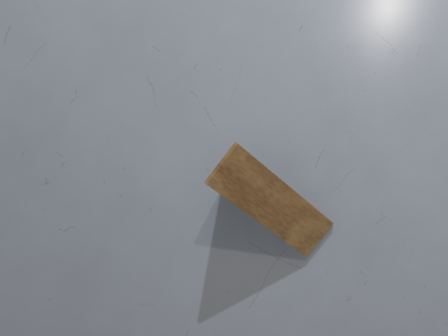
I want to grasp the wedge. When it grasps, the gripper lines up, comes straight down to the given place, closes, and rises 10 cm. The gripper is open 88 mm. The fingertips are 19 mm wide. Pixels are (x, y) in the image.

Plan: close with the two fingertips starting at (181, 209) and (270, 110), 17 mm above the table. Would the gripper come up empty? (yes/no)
no
